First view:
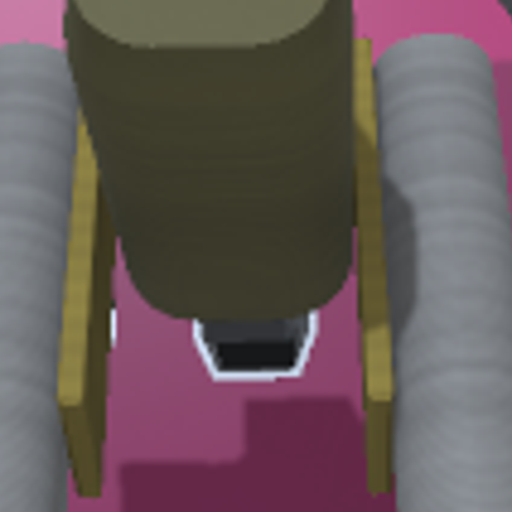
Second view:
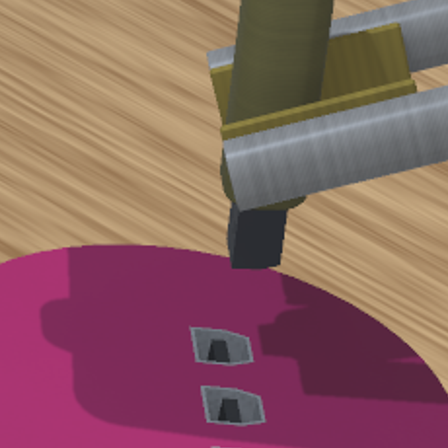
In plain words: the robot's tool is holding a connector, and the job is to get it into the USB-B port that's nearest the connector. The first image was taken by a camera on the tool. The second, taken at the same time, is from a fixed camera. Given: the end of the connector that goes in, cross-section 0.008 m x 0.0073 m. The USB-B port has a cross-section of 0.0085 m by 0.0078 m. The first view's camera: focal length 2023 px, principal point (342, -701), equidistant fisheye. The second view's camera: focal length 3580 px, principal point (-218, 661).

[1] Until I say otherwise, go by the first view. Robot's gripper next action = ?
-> Tilt the connector's top 4.9° down in the image, pivoting on its tip. Move the connector 2 mm up in the image. Then guide it straight in.
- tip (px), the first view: (247, 295)
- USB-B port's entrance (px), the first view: (254, 325)
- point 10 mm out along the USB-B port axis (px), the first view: (249, 296)
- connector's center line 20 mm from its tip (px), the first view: (233, 196)
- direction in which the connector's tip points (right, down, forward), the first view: [0.00, 0.73, 0.68]
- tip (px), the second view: (253, 255)
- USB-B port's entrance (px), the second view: (222, 347)
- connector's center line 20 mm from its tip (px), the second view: (269, 137)
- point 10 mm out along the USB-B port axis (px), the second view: (235, 291)
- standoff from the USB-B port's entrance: 16 mm
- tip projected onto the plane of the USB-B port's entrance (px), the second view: (231, 348)
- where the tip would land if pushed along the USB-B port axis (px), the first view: (255, 343)
